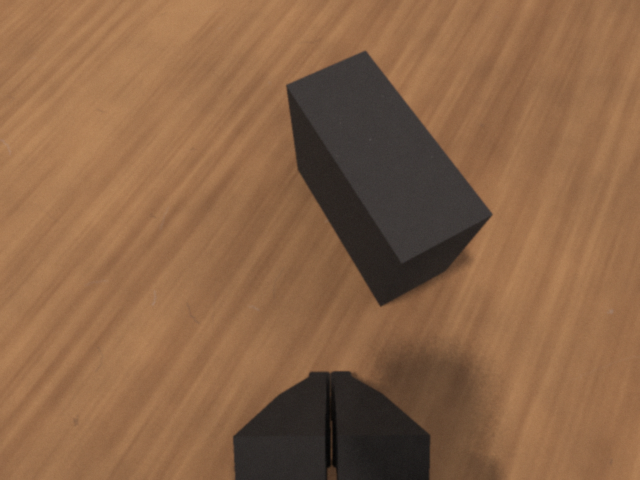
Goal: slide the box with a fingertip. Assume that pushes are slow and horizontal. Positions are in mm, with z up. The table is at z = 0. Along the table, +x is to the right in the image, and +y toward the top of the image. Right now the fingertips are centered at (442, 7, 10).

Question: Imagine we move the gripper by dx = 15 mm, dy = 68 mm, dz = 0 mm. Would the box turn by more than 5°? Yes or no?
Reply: Yes

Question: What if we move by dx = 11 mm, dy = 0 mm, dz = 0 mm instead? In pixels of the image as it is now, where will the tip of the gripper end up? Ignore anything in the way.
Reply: (361, 391)
